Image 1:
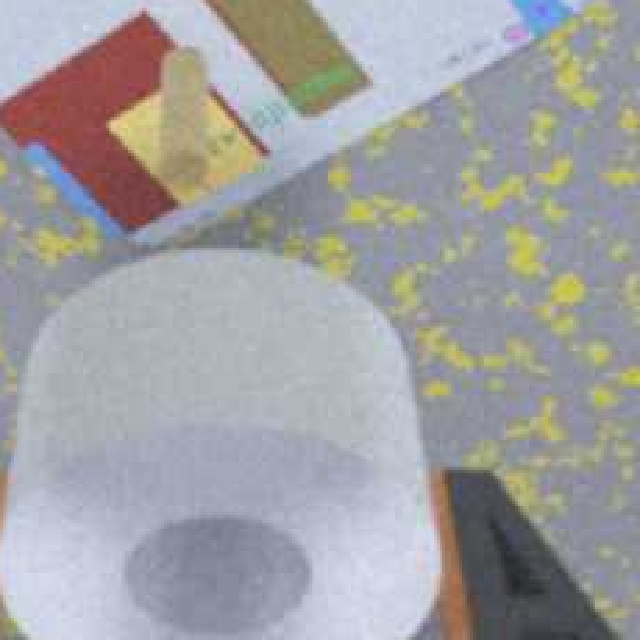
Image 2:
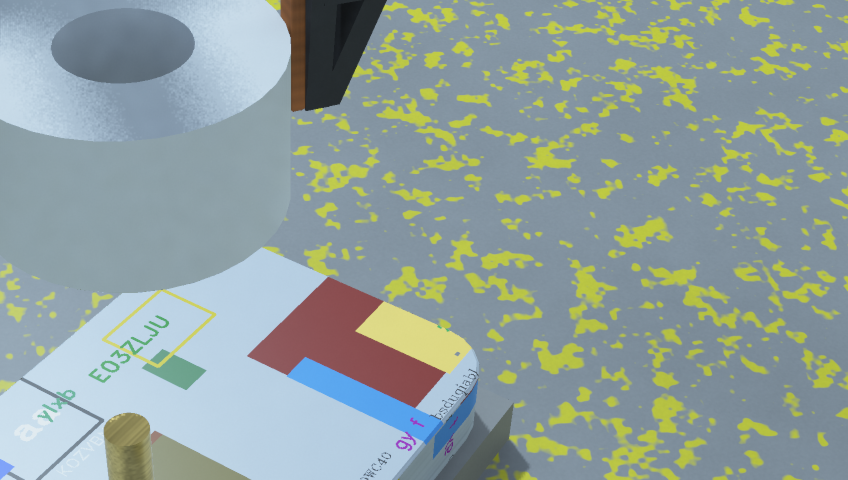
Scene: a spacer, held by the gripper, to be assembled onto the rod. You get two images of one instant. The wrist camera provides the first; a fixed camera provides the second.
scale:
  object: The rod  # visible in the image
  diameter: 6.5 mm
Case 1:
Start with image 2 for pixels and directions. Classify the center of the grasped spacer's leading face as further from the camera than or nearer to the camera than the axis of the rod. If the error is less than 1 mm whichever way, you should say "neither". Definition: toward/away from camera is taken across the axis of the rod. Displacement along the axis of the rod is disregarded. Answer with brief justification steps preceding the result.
Image 2: leading end at [135, 192], rod at [126, 429]
Image 1: leading end at [217, 394], rod at [182, 171]
Let g be the gap along the axis, d the offset away from image 2's camera, and s the offset to the right in image 2
s ≈ 3.8 mm
In image 2 it looks 29.2 mm out along the axis: 0.7 g + 0.72 d - 0.01 s = 29.2
In image 1 it looks 22.4 mm out along the axis: 0.6 g - 0.79 d + 0.13 s = 22.4
Solving: g = 39.5 mm, d = 2.2 mm
=> Further
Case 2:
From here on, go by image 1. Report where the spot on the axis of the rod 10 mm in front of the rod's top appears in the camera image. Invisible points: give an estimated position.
[180, 221]
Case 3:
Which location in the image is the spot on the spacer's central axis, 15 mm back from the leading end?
[217, 515]
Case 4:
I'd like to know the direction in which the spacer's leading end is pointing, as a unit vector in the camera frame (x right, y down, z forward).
[0.01, -0.55, 0.84]
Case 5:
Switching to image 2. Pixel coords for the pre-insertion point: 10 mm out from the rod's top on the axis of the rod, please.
[121, 378]
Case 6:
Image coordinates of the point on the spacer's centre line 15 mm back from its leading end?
[127, 92]
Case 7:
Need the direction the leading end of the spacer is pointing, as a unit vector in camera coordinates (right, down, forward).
[-0.06, 0.78, 0.63]
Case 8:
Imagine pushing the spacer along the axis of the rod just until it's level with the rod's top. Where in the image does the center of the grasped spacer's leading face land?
[152, 413]
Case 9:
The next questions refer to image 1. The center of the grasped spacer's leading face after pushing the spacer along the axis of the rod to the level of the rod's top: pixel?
[215, 160]
